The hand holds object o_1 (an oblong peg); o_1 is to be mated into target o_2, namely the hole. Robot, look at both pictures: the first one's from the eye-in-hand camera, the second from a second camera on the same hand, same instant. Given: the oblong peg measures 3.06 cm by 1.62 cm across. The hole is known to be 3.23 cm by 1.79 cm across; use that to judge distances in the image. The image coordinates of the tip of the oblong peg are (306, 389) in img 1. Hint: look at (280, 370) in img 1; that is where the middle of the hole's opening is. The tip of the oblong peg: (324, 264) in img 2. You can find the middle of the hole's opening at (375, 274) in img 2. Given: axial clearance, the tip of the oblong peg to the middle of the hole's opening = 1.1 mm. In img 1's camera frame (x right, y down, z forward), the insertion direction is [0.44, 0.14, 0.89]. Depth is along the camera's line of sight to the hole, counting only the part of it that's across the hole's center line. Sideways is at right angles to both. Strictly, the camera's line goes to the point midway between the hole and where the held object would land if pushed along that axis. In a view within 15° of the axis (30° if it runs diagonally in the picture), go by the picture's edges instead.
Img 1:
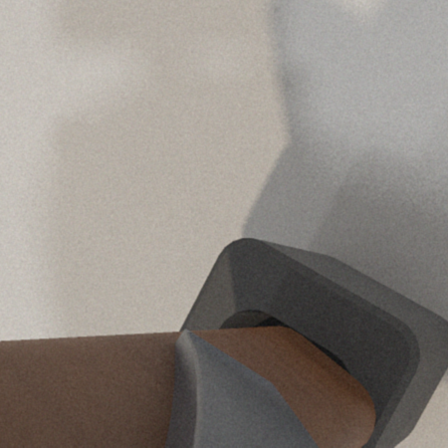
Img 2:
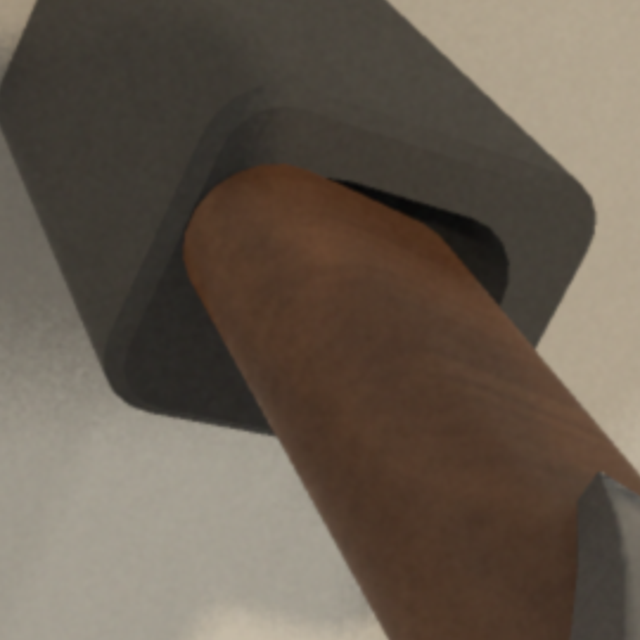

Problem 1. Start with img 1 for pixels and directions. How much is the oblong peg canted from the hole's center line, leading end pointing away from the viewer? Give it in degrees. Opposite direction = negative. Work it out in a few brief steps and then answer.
Leading end at (306, 389)
50 mm back along its center line: (212, 417)
If it were straight, that would be at (211, 418)
The difference has a component of 0.4 px toward the viewer
At about 6.14 px/mm, that's 0.4 / 6.14 = 0.1 mm
Its back end leans asin(0.1 / 50) = 0° that way
So: 0
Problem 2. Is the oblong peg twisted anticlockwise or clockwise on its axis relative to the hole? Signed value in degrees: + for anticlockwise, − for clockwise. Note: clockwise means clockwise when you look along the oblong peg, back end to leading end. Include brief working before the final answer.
Across its leading end, its midline runs from (250, 341) to (366, 440)
Matched to the hole, that would run from (245, 349) to (372, 431)
So it's rolled about 8° clockwise
So: -8
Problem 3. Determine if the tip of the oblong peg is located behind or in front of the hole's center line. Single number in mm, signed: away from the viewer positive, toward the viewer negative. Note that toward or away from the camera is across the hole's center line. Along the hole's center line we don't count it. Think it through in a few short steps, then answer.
Img 1: leading end at (306, 389), hole at (280, 370)
Img 2: leading end at (324, 264), hole at (375, 274)
Let g be the gap along the axis, d the offset away from img 1's camera, and s the offset downward in img 1
s ≈ 4.9 mm
In img 1 it looks -4.2 mm out along the axis: 0.32 g + 0.95 d - 0.04 s = -4.2
In img 2 it looks -3.9 mm out along the axis: 0.6 g + 0.17 d - 0.79 s = -3.9
Solving: g = 1.3 mm, d = -4.6 mm
So: -4.6
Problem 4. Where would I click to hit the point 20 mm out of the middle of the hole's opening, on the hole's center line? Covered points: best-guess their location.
(247, 377)
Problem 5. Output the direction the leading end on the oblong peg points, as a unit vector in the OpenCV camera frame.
[0.44, 0.14, 0.89]
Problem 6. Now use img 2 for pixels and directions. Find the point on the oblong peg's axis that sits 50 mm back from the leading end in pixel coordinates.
(543, 578)
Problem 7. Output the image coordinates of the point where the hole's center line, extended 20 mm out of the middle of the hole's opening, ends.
(451, 377)
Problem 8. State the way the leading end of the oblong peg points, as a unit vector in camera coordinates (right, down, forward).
[-0.44, -0.43, 0.79]
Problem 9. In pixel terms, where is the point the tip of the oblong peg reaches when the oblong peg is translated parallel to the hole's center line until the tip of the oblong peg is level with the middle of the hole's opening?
(320, 258)
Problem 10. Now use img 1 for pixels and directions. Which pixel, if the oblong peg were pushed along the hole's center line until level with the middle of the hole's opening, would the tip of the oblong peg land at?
(307, 388)
